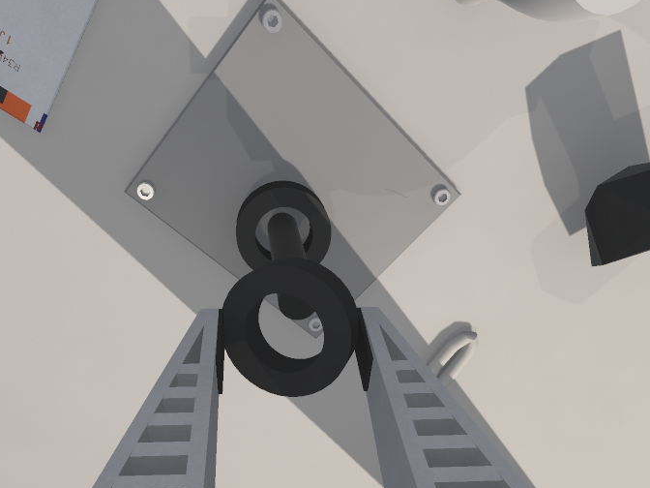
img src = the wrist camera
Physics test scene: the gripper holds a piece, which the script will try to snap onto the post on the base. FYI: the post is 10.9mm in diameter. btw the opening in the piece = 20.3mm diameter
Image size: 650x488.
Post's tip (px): (298, 302)
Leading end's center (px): (295, 322)
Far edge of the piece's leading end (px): (302, 381)
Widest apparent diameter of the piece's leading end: 130 px
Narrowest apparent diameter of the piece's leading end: 117 px
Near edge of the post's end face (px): (294, 283)
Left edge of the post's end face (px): (278, 306)
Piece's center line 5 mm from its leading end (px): (289, 328)
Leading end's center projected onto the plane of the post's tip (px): (292, 306)
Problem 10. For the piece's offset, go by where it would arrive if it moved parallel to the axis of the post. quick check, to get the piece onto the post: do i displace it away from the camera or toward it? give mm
toward the camera, 1.0 mm
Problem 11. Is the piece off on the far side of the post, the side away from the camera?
Yes
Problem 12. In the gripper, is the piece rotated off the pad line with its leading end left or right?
Right
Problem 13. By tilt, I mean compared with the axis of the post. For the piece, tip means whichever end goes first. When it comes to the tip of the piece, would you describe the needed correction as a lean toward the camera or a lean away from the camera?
Toward
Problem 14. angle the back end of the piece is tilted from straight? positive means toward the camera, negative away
+13.4°
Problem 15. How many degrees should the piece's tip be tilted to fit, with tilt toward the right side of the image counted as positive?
-20.7°
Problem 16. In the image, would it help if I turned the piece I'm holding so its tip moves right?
No
